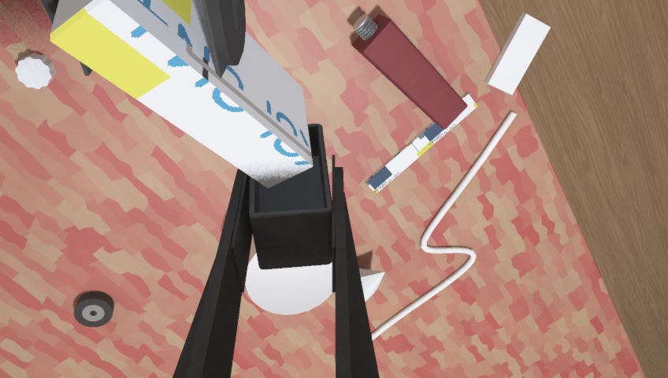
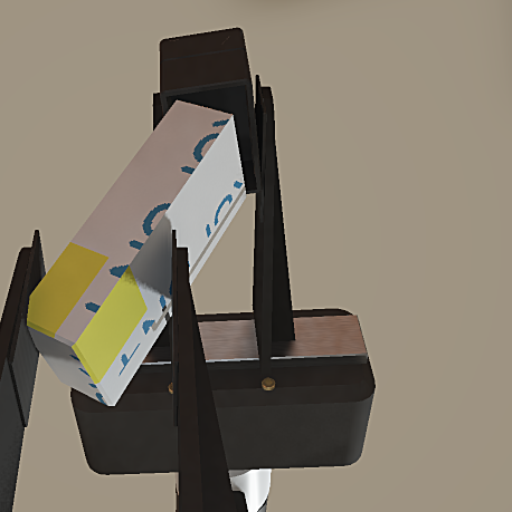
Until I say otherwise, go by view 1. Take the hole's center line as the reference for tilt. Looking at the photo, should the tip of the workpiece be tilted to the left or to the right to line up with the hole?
To the left.
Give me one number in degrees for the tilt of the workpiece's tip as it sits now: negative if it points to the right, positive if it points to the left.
-33°
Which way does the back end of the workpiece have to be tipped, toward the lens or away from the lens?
Away from the lens
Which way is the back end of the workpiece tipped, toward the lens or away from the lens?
Toward the lens
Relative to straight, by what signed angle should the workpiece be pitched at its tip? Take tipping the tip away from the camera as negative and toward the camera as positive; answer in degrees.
+9°
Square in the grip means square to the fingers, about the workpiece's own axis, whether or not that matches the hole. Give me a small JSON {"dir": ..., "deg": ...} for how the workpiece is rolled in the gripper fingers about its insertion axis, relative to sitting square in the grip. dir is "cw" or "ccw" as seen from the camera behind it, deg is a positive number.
{"dir": "ccw", "deg": 13}
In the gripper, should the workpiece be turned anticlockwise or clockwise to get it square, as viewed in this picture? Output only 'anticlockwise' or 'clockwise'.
clockwise
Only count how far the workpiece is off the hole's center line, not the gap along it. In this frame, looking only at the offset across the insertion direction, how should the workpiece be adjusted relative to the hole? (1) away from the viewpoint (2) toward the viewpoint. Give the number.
2
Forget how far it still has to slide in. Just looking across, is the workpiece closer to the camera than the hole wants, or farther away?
farther away
